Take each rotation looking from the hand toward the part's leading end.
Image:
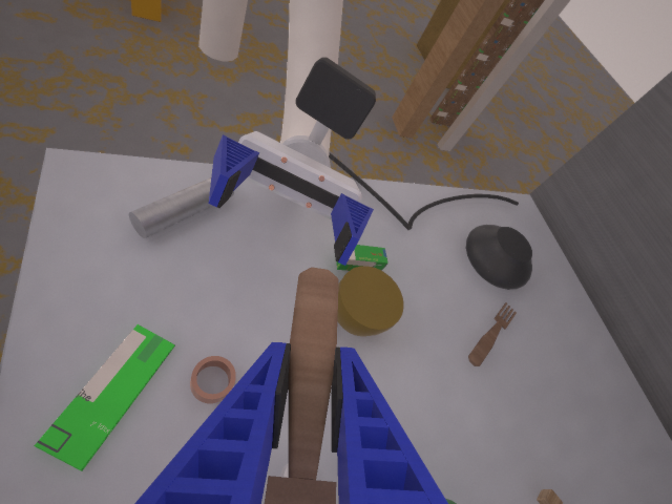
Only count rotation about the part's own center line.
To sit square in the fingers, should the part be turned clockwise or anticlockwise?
anticlockwise
